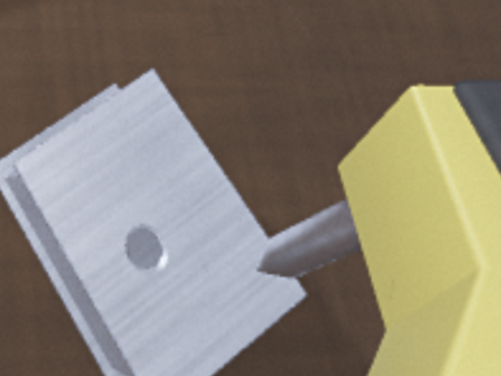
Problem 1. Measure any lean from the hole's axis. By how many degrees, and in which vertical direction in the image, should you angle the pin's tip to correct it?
15° up
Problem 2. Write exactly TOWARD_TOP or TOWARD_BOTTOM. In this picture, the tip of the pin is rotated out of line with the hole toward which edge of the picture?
TOWARD_BOTTOM
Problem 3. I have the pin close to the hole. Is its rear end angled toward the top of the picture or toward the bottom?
Top
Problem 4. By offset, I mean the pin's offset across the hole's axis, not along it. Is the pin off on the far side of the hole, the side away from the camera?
No
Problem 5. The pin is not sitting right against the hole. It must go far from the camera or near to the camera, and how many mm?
Far from the camera, by 4.5 mm.
